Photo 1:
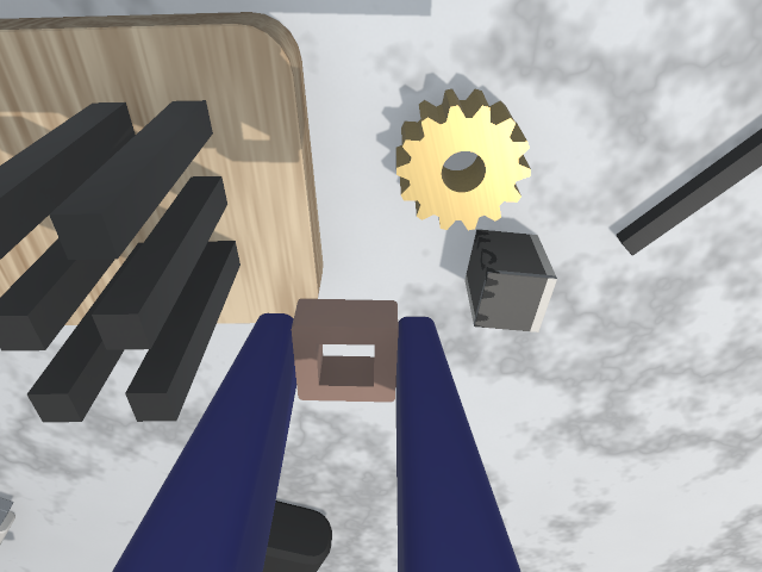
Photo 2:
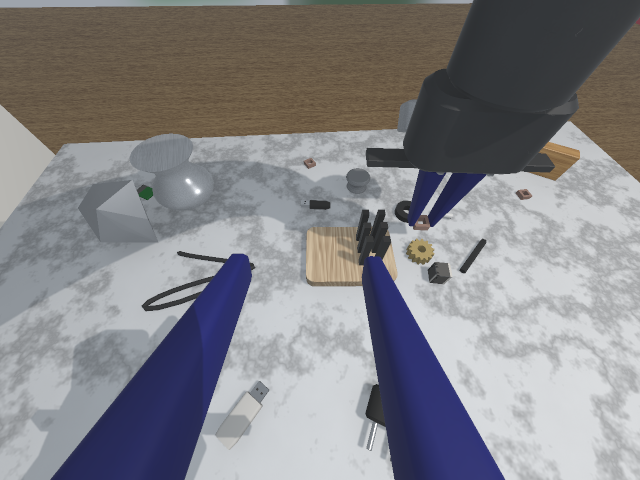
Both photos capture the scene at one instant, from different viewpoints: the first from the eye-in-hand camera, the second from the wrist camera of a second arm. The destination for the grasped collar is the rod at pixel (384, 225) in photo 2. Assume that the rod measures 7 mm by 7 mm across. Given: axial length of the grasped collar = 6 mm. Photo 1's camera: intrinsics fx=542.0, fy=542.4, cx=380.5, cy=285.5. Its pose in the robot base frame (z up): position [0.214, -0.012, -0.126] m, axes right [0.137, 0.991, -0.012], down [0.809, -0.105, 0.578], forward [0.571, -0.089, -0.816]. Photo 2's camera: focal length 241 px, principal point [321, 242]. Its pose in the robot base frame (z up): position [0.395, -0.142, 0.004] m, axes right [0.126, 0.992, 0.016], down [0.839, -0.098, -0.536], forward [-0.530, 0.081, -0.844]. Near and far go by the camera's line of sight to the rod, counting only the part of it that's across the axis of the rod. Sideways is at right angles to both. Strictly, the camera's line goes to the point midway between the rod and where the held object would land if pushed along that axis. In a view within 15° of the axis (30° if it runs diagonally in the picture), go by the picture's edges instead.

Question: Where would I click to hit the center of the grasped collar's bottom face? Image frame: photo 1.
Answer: [348, 336]
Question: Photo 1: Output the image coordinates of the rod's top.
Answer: [121, 332]
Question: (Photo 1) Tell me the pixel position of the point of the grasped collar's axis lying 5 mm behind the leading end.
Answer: [346, 359]
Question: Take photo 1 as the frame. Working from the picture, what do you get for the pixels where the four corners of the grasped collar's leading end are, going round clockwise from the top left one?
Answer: [297, 297], [397, 299], [394, 371], [303, 370]
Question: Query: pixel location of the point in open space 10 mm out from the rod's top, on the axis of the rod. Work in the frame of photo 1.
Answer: [92, 379]
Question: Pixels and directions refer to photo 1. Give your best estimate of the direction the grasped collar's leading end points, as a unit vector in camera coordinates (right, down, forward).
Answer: [0.01, -0.58, 0.82]
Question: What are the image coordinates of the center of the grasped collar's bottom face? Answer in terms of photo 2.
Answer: [419, 224]
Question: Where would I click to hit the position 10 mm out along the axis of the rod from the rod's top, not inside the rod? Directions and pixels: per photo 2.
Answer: [386, 218]
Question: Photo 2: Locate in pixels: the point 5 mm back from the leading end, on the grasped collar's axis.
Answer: [421, 221]
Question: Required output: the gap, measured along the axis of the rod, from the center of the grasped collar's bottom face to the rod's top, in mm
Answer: 1.1 mm
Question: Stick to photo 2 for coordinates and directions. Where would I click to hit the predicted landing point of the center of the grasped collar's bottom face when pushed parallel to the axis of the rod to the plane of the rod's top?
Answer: [418, 225]
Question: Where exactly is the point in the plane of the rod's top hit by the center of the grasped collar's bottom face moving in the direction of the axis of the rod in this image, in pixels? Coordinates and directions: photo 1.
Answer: [348, 331]
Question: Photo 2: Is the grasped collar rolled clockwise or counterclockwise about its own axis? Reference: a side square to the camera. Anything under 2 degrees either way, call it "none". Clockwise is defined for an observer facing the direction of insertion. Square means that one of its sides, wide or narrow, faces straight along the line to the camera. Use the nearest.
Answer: counterclockwise
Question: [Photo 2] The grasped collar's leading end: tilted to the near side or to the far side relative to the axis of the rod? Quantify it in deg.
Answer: 0 degrees
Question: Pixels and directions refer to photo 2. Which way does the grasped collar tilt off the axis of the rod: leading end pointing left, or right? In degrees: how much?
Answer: 0 degrees
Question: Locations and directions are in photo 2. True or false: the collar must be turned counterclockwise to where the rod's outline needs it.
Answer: True
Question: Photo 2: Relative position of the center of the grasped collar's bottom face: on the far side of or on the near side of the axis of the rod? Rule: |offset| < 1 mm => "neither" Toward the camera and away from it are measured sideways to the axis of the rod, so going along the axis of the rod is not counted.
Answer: far side
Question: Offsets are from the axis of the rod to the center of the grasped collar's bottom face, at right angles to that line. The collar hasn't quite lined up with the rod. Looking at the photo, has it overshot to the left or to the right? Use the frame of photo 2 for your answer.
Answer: It has overshot to the right.
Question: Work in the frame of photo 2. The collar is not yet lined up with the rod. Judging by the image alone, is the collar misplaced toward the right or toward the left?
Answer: Toward the right
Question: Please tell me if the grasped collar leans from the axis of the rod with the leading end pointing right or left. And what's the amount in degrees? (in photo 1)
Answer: 0 degrees
